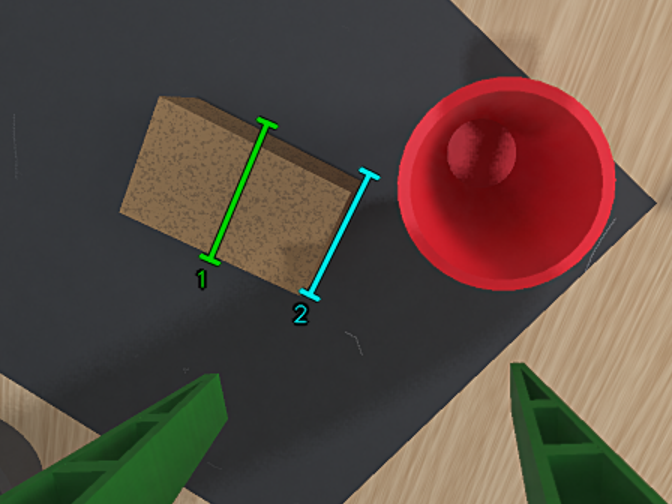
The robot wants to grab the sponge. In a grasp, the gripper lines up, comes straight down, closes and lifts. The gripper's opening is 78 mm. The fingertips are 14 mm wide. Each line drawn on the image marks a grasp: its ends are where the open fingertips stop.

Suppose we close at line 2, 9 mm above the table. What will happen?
It's held firmly, and lifts cleanly.
